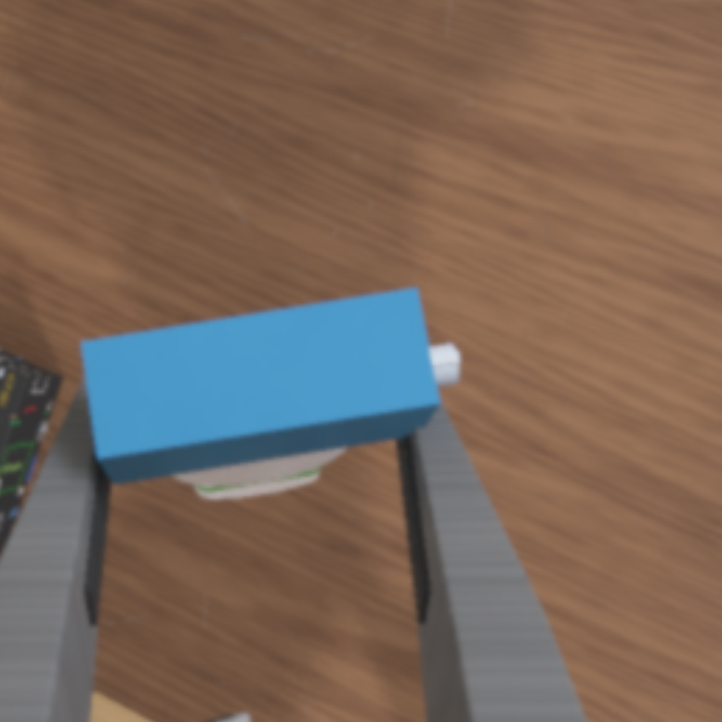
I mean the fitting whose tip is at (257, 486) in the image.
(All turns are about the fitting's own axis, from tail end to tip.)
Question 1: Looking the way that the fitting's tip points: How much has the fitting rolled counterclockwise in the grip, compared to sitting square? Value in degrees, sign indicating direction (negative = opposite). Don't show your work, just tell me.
+8.8
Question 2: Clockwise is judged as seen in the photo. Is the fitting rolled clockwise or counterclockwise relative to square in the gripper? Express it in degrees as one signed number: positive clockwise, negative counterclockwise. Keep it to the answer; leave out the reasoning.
-8.8
